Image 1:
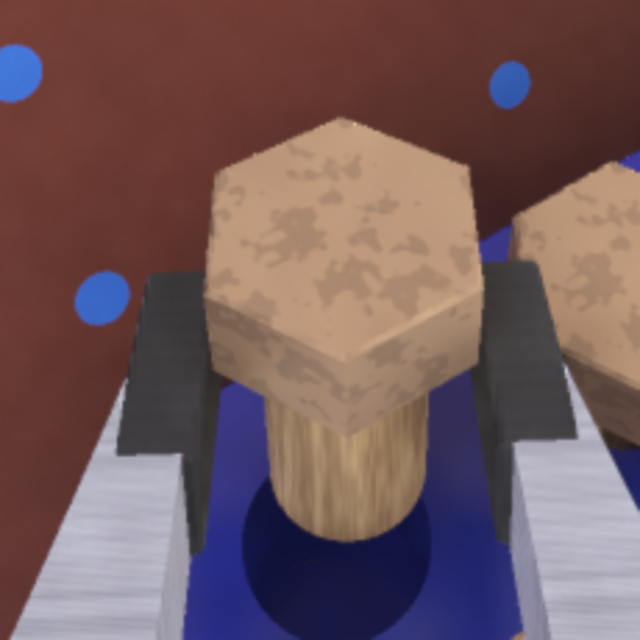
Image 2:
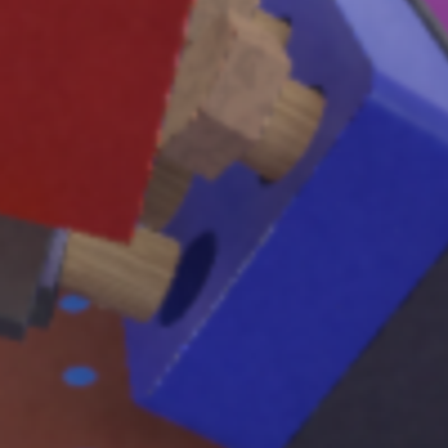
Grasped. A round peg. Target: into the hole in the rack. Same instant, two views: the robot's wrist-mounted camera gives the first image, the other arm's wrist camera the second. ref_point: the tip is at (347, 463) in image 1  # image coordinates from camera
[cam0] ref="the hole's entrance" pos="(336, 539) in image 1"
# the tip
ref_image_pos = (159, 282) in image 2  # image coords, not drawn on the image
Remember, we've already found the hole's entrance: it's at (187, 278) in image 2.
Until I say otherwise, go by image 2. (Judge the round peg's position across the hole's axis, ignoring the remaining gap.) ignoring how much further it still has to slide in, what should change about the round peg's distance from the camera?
make it closer

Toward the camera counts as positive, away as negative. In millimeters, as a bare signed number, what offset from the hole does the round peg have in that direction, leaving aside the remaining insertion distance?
-7

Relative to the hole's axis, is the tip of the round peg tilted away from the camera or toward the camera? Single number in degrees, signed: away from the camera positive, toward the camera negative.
-6

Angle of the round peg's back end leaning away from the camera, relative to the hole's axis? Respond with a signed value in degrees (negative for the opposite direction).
6
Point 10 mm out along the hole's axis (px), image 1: (335, 504)
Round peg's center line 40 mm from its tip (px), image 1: (343, 236)
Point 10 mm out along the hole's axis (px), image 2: (145, 256)
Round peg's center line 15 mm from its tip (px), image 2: (92, 255)
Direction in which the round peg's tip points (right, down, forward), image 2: [0.92, 0.37, 0.16]
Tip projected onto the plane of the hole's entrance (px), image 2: (169, 288)
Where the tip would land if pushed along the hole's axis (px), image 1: (348, 472)

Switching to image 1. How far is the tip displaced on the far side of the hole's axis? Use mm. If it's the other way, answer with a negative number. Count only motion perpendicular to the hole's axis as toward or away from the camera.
7

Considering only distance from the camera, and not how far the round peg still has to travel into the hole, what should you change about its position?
Move it closer to the camera

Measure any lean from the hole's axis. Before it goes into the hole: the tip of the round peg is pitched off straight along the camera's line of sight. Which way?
Toward the lens

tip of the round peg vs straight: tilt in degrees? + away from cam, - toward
-8°
